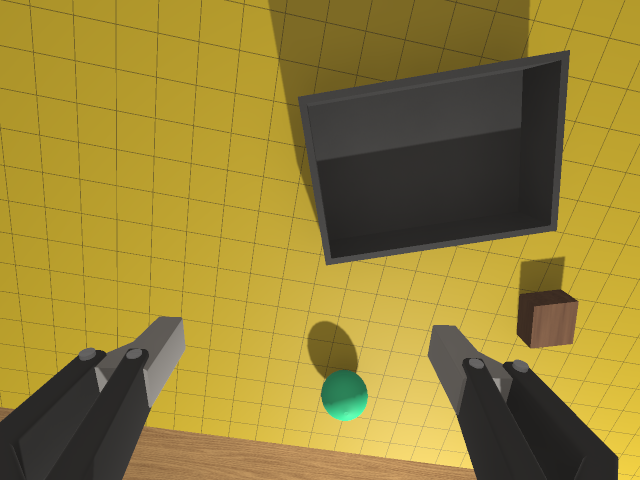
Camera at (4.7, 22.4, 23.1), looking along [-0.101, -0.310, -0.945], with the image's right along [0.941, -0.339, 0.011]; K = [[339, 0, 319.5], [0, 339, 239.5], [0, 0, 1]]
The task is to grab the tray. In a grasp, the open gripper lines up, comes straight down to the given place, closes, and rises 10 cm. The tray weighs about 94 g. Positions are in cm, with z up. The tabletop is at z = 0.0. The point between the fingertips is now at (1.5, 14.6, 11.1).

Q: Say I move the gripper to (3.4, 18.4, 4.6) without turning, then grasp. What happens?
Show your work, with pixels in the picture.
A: Open fingertips: (227, 199) and (410, 206)
Their height above the table: 4.6 cm
Way in: clear.
Between the pads: nothing. They close 0.8 cm short of it.
Answer: The fingers miss it, and close on air.

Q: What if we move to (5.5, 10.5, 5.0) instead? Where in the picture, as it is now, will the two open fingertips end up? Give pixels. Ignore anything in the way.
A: (312, 309) and (478, 315)

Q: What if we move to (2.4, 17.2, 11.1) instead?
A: (172, 271) and (435, 280)

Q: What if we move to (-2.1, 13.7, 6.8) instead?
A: (160, 320) and (345, 326)

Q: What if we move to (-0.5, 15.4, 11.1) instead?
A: (131, 333) and (379, 340)

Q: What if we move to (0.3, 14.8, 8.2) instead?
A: (182, 302) and (388, 309)

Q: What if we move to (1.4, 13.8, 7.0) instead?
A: (217, 301) and (407, 307)

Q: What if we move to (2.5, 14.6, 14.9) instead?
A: (168, 397) and (500, 405)
